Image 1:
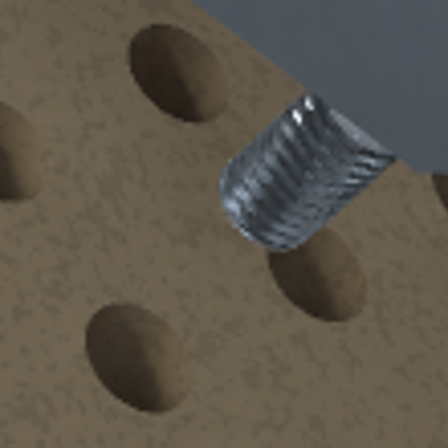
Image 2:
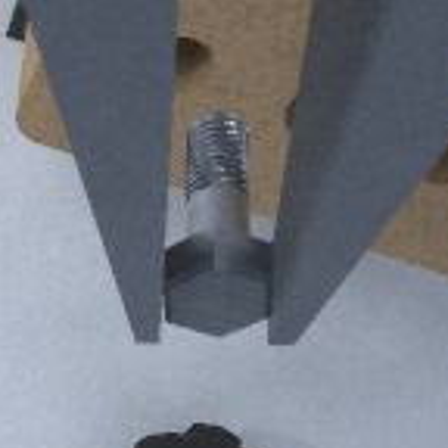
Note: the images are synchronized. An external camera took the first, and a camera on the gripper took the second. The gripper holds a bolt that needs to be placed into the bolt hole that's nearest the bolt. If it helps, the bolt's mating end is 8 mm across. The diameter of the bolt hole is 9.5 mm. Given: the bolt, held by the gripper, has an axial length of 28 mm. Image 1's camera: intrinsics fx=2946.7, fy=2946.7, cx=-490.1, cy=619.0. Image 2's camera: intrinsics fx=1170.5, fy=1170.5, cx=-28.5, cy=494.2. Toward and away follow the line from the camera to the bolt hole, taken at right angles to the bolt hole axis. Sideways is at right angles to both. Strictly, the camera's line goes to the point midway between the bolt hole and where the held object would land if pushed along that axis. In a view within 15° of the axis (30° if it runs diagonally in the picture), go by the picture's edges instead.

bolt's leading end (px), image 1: [262, 206]
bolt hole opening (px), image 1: [139, 357]
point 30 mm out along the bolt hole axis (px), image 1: [384, 140]
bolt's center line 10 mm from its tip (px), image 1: [345, 130]
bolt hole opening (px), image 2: [179, 66]
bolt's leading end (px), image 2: [217, 134]
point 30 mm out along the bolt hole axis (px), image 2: [175, 231]
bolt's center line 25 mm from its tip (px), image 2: [217, 284]
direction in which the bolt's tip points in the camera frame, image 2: [0.10, -0.86, 0.50]
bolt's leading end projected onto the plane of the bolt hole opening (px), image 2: [217, 58]
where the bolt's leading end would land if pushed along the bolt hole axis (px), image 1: [151, 306]

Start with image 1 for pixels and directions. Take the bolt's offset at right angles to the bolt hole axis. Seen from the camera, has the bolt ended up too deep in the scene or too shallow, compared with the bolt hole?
Too deep

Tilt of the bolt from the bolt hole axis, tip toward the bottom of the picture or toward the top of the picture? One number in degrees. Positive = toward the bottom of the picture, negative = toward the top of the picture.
0
